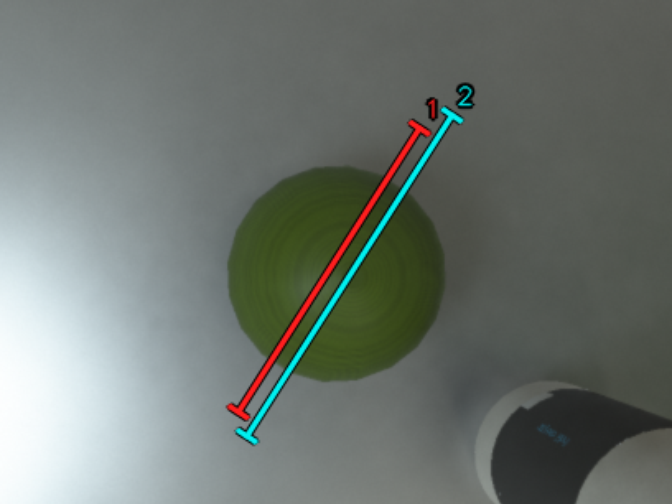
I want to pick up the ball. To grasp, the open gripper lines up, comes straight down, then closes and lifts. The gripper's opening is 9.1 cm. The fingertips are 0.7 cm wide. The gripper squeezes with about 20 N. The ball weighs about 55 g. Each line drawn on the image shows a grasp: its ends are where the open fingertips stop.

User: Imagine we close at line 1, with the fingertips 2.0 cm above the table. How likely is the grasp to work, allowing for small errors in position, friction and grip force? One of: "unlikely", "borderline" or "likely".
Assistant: likely
